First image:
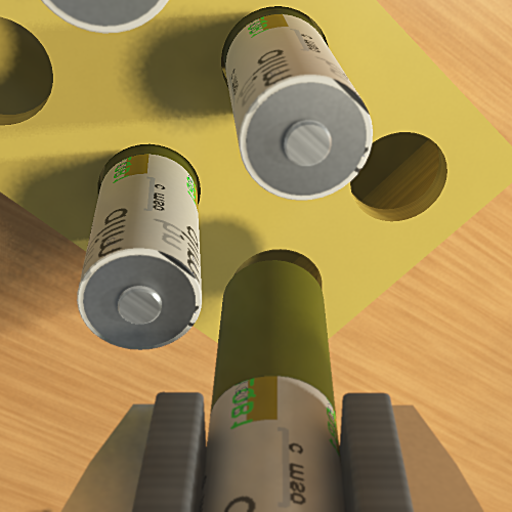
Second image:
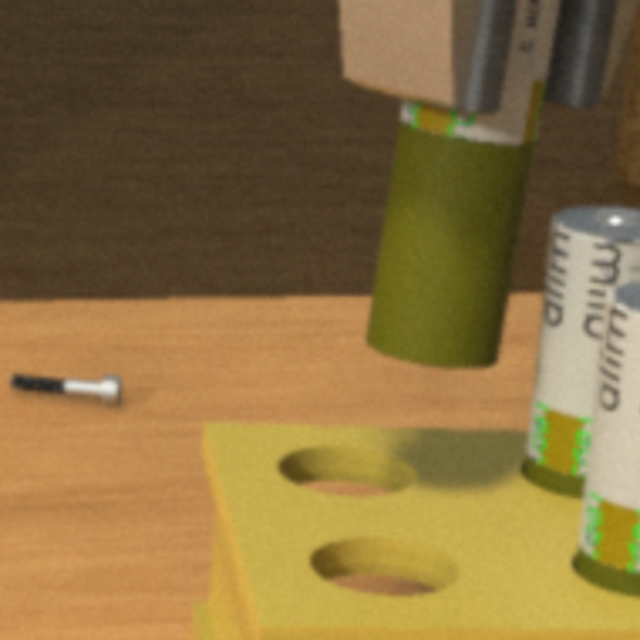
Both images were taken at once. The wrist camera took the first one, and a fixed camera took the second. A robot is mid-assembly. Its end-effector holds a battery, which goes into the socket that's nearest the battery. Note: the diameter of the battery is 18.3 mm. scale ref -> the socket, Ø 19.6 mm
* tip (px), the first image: (273, 302)
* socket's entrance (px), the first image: (276, 288)
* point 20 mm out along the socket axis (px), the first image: (288, 348)
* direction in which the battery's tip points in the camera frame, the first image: [0.01, -0.47, 0.88]
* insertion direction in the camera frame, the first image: [-0.10, -0.47, 0.87]
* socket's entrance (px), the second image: (347, 470)
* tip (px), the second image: (431, 352)
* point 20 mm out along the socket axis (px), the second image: (358, 334)
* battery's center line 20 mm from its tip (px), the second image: (455, 209)
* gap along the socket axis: 19.4 mm
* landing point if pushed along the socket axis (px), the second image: (419, 486)
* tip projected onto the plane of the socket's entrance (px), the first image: (262, 247)
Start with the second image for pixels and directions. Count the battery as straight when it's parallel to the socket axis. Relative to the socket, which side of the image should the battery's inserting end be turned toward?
Right
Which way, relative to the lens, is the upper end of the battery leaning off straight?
Away from the lens
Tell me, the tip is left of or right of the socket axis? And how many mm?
10.1 mm right
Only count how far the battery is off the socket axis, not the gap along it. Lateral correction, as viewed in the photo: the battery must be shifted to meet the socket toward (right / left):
Left
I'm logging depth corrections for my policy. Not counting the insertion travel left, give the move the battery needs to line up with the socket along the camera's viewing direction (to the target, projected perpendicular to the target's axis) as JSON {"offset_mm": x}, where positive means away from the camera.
{"offset_mm": 3.6}
